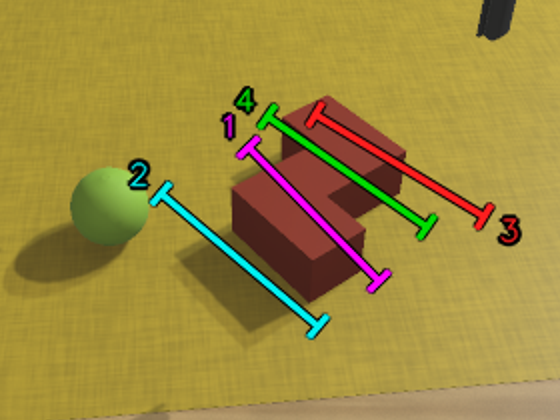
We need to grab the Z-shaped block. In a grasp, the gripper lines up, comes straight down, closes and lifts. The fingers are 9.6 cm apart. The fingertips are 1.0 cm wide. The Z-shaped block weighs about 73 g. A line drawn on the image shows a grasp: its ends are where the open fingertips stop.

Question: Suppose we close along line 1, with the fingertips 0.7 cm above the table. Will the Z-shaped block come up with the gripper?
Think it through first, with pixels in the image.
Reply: Open fingertips: (248, 147) and (379, 281)
Way in: clear.
The fingers overlap it by 1.8 cm from their tips.
Width at the pads: 5.0 cm
Once gripped, the pads press on it head-on.
Weight: about 73 g
Center of mass: (319, 190), 1.6 cm horizontally from the middle of where it's gripped
The pads can hold that.
Answer: Yes
